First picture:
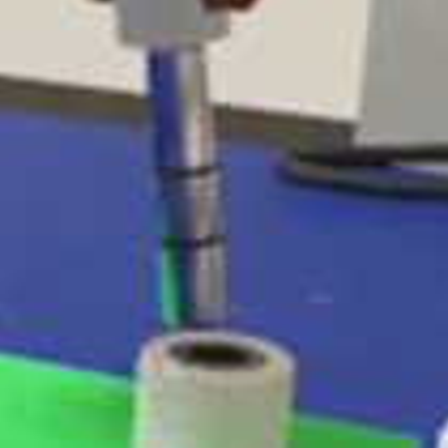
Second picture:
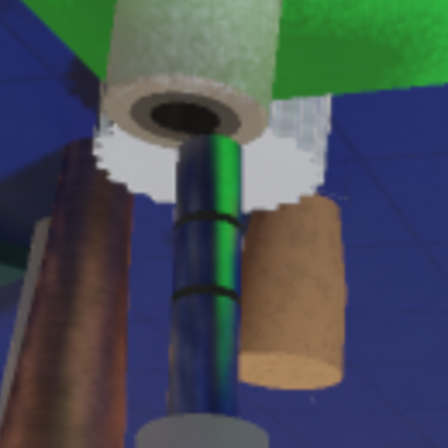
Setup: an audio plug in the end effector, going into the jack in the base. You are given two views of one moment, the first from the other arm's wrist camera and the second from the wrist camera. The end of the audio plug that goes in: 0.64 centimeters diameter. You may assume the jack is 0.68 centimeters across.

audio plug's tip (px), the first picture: [195, 324]
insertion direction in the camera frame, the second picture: [0.11, -0.96, 0.28]
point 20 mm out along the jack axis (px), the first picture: [233, 167]
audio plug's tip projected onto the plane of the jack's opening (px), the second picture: [213, 117]
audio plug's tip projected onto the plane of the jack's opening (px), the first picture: [193, 349]
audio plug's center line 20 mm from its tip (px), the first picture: [181, 137]

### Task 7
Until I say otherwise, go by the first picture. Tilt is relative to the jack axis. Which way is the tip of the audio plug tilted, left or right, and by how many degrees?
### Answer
Right, 8 degrees

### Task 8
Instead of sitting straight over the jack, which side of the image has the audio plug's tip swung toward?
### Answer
Right
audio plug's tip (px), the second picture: [210, 144]

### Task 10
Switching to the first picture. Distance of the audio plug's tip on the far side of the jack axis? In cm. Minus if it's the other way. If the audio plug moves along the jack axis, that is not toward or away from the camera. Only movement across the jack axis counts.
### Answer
0.12

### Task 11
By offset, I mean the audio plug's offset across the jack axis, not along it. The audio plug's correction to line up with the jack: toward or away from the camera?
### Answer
Toward
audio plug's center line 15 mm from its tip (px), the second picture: [206, 285]
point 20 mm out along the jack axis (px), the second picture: [161, 314]
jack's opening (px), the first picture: [217, 355]
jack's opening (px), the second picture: [185, 117]

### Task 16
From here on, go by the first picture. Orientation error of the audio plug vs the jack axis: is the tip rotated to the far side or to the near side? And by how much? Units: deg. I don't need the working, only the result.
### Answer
2 degrees to the far side

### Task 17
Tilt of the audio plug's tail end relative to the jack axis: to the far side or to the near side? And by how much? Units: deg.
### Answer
2 degrees to the near side
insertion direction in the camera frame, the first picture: [-0.06, 0.96, 0.28]

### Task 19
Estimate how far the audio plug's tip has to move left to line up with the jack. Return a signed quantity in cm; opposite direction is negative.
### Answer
-0.26

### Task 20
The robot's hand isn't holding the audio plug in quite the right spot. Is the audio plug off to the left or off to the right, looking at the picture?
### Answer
It's off to the left.
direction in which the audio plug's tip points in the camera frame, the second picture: [0.02, -0.92, 0.39]
